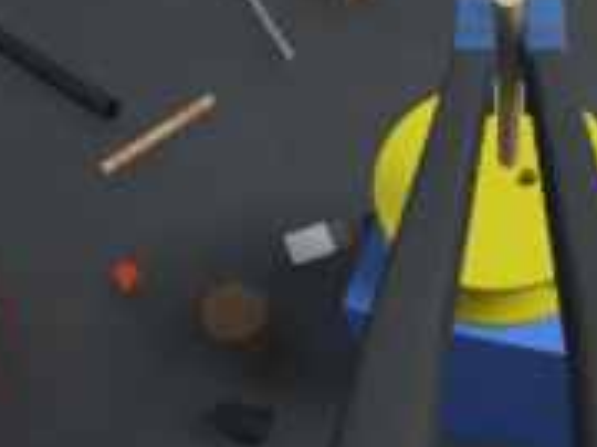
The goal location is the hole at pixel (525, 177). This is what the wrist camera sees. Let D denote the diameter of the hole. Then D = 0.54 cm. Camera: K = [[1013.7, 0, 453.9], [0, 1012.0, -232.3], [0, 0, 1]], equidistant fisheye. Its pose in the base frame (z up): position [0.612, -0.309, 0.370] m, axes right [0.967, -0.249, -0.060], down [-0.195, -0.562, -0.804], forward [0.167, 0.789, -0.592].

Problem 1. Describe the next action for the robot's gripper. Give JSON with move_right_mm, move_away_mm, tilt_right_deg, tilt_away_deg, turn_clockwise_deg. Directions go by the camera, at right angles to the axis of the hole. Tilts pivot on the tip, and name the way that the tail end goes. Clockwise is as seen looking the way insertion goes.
{"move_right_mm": 4.1, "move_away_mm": 10.2, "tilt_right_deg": -1, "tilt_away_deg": 0, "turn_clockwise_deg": 0}
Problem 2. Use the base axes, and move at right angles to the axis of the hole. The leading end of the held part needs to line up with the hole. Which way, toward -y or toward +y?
+y
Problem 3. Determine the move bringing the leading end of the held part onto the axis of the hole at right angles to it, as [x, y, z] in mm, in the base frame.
[6.7, 8.8, 0.0]
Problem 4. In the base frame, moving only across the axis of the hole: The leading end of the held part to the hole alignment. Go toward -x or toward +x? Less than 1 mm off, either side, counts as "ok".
+x
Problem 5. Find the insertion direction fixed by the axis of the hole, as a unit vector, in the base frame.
[0.00, 0.00, -1.00]
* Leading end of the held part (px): x=508, y=158
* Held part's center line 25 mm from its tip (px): x=508, y=98
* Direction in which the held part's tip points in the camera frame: [0.04, 0.80, 0.59]
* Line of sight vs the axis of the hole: 30 degrees
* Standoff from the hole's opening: 26.2 mm
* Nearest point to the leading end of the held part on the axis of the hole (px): x=525, y=122
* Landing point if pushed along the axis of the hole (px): x=510, y=211
